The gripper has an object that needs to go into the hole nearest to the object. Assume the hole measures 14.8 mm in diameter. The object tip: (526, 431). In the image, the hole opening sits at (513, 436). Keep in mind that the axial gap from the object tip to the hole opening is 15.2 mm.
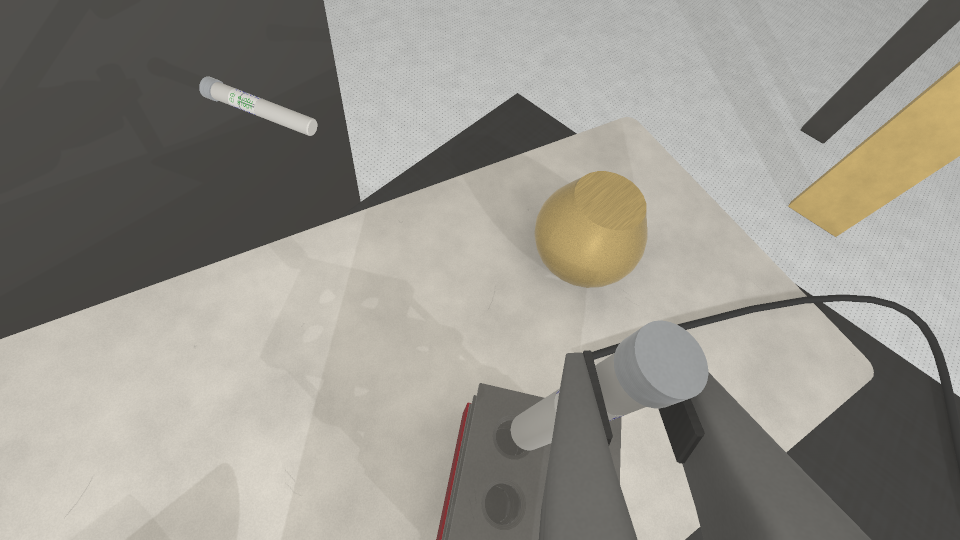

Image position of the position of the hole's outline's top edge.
(512, 418)

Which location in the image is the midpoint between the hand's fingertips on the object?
(620, 364)

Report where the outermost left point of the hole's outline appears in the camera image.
(496, 436)

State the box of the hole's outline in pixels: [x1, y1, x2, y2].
[496, 418, 530, 455]

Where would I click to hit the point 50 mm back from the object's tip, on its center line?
(579, 405)

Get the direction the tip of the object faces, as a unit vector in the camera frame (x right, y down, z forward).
[-0.22, 0.49, 0.85]

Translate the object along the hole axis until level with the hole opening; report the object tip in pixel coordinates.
(519, 437)

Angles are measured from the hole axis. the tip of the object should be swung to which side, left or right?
right

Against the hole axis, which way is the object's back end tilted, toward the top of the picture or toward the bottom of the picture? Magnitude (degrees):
0°
